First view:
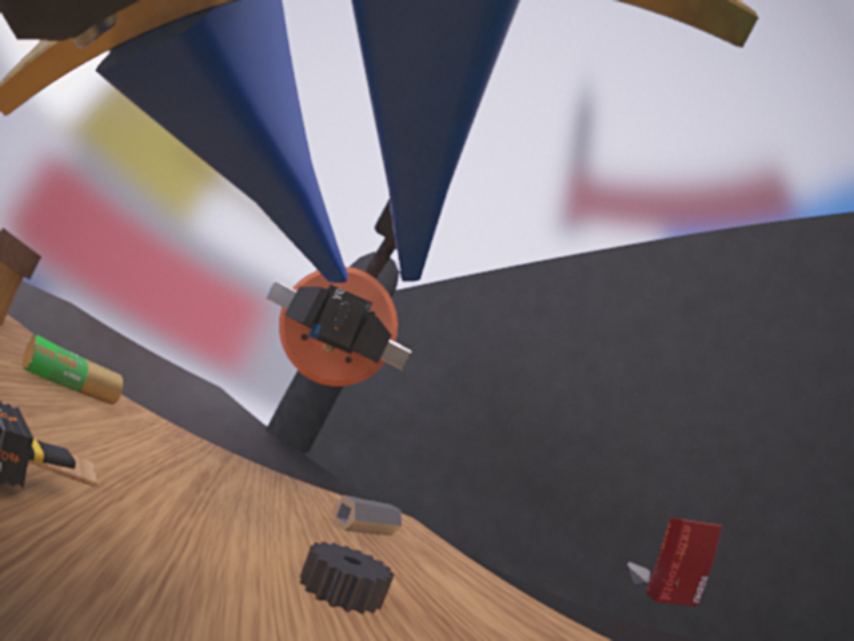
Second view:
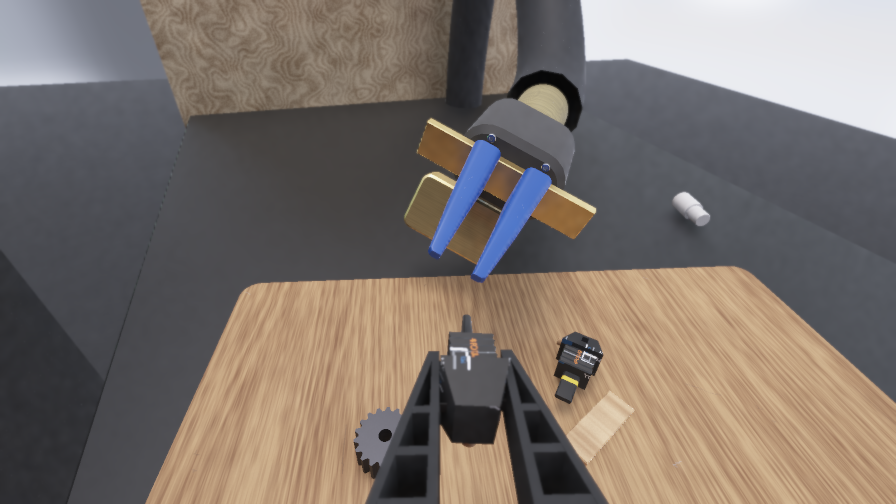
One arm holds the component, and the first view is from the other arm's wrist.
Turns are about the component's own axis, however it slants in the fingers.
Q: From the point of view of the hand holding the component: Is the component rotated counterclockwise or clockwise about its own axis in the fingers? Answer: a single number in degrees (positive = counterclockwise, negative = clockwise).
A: -5
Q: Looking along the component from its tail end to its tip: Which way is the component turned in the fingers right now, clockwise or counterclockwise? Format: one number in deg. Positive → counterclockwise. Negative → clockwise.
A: -5
